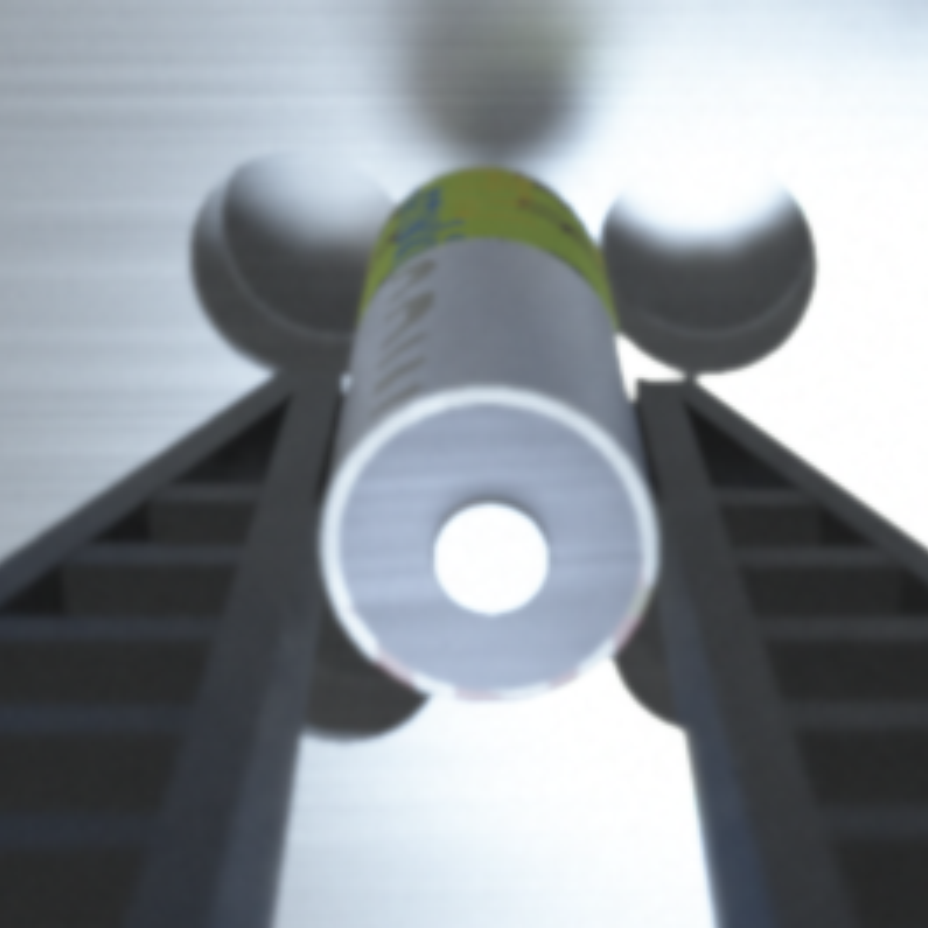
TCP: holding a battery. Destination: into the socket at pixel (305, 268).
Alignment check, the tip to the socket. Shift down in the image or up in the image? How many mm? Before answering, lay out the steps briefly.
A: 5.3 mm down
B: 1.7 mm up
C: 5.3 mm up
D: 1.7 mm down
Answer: Tip at (488, 284), socket at (305, 268)
Gap along the axis ≈ 31.0 mm
Pushed straight in, it lands at (515, 207)
Its miss has a component of 59.4 px up in the image
Scale that way ≈ 11.26 px/mm
Offset = 59.4 / 11.26 = 5.3 mm
So: A
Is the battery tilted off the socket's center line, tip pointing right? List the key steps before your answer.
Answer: Tip at (488, 284)
50 mm back along its center line: (490, 471)
If it were straight, that would be at (421, 471)
The difference has a component of 68.7 px right
At about 16.81 px/mm, that's 68.7 / 16.81 = 4.1 mm
Its back end leans asin(4.1 / 50) = 5° that way, so its tip points left
So: No
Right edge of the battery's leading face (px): (605, 281)
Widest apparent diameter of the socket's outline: 240 px
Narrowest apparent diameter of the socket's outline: 220 px
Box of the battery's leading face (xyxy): [369, 165, 605, 399]
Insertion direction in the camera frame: [-0.05, -0.43, 0.90]
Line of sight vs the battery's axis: 13 degrees
